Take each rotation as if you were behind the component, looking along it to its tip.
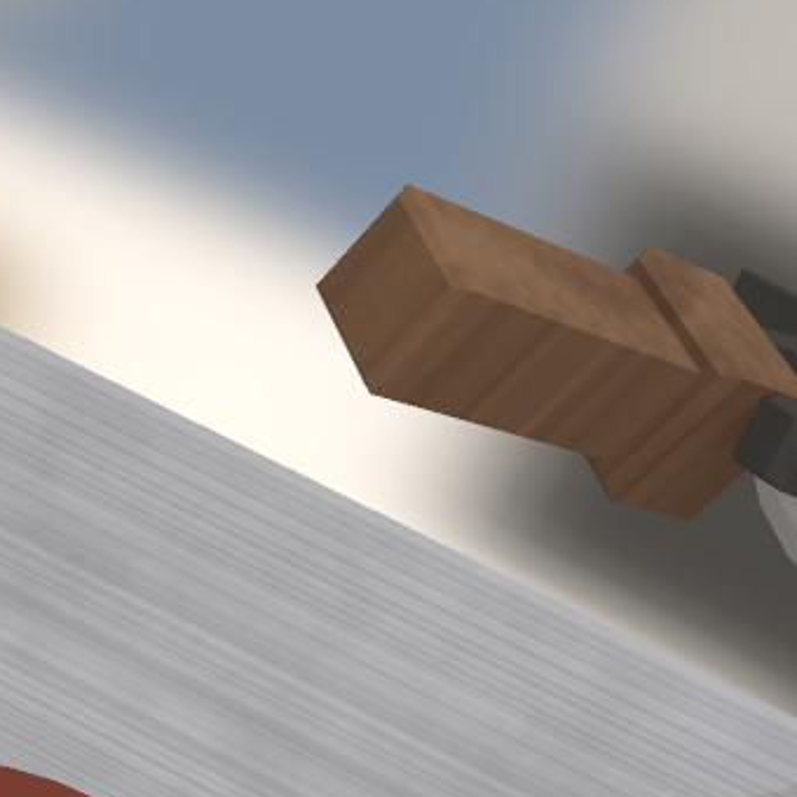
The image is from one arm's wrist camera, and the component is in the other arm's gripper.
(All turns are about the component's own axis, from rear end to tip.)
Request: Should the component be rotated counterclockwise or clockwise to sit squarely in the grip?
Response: clockwise
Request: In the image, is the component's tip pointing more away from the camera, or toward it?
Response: toward
